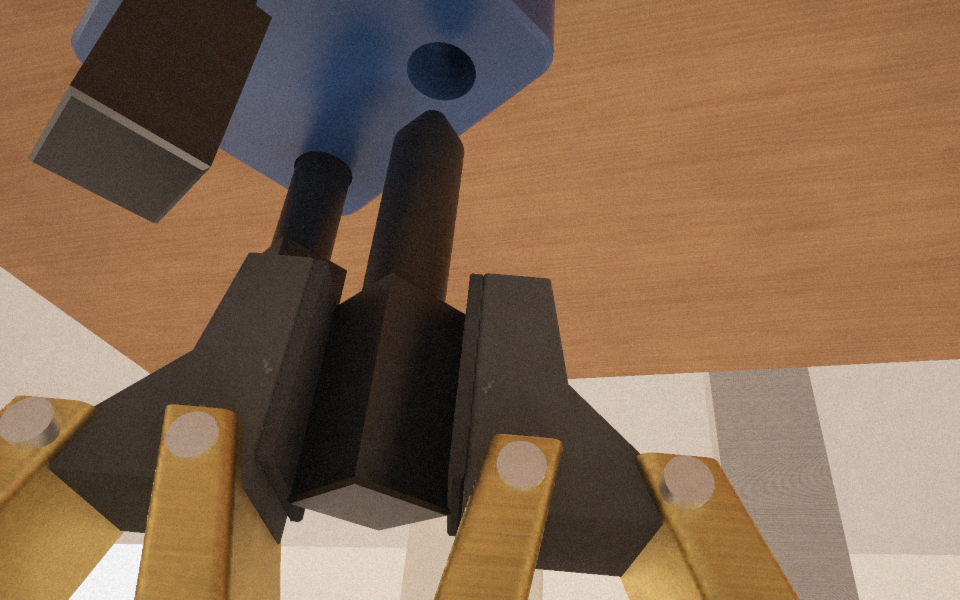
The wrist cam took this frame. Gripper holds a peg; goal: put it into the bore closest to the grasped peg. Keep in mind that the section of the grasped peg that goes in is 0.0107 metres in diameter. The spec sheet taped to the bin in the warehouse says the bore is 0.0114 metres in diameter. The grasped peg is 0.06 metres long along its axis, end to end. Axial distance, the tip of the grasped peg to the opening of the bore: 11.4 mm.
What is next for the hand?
It's lined up and straight, so slide it straight in.
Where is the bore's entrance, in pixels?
[441, 72]
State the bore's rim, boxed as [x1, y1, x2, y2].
[406, 42, 475, 100]
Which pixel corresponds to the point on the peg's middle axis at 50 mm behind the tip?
[382, 420]
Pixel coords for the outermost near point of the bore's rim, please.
[446, 42]
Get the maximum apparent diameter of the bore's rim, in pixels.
70 px
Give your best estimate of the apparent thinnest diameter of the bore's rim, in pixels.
57 px
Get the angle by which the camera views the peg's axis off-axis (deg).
42°
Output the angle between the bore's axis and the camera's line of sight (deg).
38°
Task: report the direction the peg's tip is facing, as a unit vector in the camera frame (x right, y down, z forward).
[0.08, -0.83, 0.55]
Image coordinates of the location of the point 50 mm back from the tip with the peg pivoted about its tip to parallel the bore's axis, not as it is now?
[384, 420]
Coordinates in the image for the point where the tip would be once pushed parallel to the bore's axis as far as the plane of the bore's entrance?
[441, 72]
